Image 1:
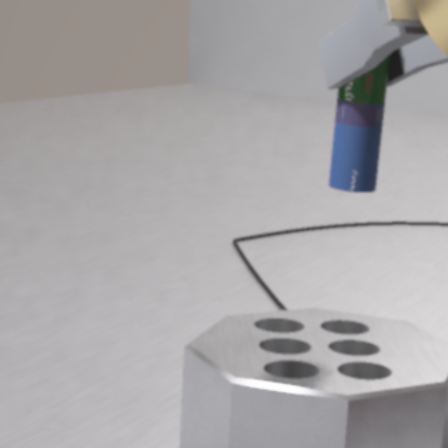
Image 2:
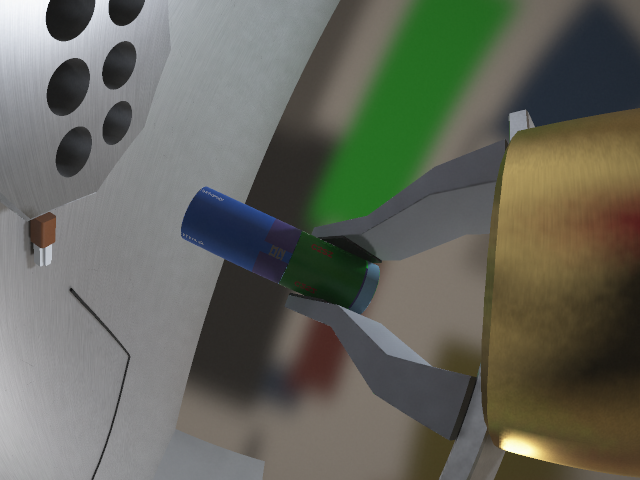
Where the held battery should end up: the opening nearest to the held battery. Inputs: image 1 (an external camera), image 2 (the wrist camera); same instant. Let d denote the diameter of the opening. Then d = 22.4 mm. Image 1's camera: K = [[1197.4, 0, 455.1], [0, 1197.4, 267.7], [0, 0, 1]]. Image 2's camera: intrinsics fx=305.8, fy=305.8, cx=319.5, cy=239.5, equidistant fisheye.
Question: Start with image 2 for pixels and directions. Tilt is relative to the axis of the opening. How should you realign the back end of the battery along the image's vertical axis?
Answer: Tilt it up
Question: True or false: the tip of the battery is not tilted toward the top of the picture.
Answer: False
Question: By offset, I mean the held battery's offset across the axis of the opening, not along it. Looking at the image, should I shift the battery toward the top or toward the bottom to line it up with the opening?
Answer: Shift it toward the top of the image.
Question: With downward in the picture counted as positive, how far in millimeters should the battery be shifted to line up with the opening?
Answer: -2.2 mm
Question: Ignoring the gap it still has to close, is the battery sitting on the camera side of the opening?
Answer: No
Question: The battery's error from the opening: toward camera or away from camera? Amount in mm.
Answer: Away from camera, 3.9 mm.
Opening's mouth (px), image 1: [345, 327]
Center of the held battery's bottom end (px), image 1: [352, 188]
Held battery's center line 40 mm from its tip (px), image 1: [361, 98]
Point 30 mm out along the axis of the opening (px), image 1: [350, 262]
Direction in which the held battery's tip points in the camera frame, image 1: [-0.12, 0.97, 0.21]
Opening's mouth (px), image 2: [74, 152]
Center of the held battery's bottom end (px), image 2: [194, 212]
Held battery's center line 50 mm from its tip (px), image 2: [318, 269]
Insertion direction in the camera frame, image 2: [-0.91, -0.39, -0.11]
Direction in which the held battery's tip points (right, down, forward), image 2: [-0.90, -0.42, -0.10]
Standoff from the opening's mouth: 62.7 mm
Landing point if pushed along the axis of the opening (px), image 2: [77, 159]
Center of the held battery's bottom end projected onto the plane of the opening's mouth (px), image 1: [341, 324]
